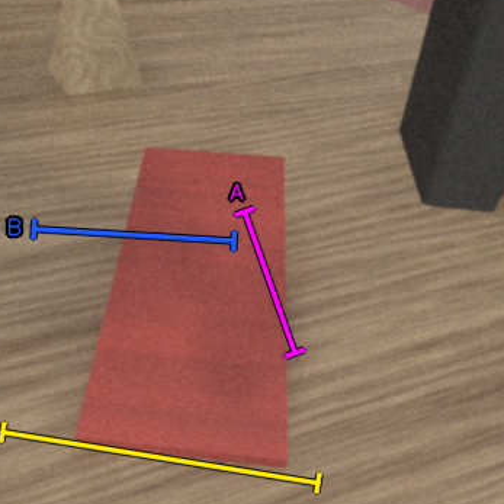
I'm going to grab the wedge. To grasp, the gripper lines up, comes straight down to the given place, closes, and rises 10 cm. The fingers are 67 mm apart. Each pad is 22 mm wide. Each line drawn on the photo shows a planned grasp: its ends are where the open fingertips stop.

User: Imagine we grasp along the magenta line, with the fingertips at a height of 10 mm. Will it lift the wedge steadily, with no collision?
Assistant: No
